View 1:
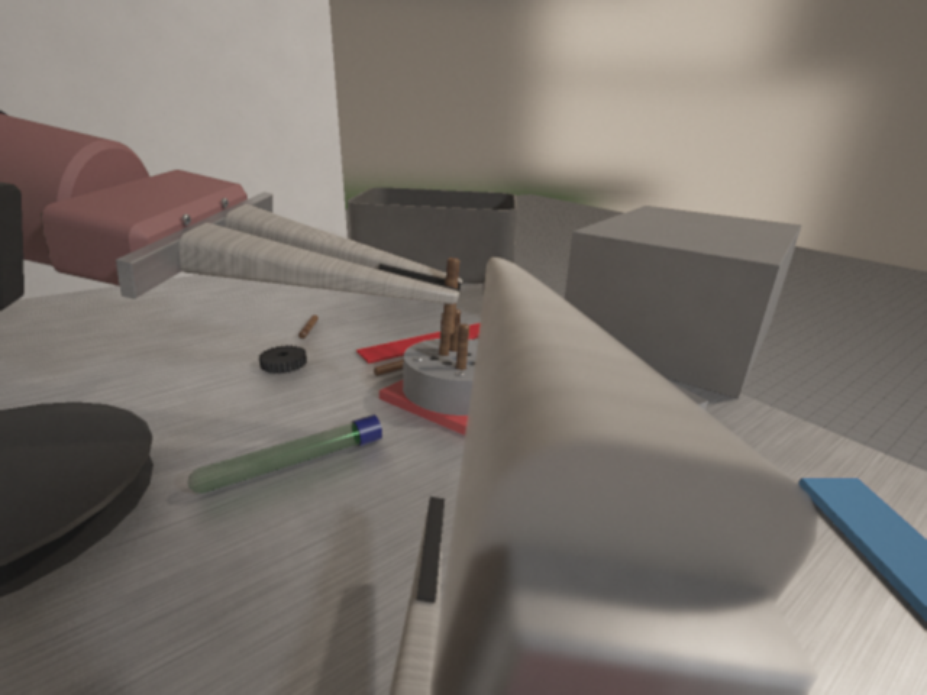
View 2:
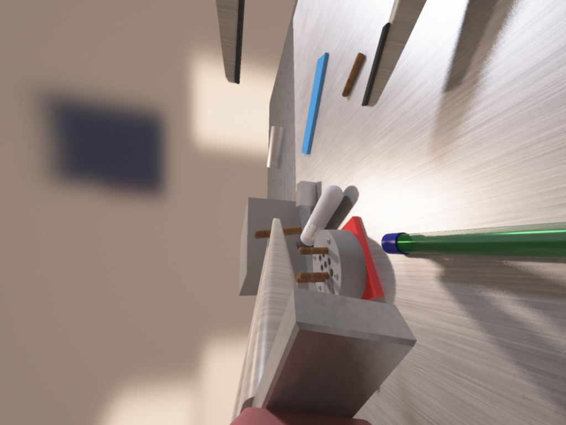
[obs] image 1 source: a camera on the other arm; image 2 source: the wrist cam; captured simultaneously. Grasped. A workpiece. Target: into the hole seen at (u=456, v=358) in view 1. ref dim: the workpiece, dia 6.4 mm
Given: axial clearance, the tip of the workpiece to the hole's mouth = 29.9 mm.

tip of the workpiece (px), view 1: (447, 333)
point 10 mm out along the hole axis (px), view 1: (458, 343)
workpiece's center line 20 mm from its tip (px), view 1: (450, 294)
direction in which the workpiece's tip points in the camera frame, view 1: [-0.09, 0.96, 0.25]
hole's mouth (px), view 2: (325, 264)
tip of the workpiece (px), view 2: (301, 229)
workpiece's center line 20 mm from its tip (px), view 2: (277, 232)
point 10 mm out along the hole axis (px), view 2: (315, 265)
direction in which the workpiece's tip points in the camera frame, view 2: [0.99, -0.09, 0.11]
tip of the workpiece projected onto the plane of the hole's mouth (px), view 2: (336, 230)
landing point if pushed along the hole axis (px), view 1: (444, 385)
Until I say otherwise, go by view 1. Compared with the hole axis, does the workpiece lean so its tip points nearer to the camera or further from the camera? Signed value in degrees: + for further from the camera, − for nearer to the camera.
-7
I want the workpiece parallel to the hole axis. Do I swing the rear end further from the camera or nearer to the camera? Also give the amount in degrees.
7° nearer
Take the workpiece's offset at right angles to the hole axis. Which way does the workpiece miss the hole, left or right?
left
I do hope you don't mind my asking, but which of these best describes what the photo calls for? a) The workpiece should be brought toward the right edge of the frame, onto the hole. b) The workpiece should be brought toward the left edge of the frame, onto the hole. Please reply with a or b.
a
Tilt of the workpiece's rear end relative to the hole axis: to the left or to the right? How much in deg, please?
1° right
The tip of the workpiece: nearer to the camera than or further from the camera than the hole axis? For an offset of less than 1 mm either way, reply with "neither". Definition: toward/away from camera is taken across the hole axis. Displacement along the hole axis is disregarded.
nearer
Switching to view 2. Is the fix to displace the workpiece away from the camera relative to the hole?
Yes
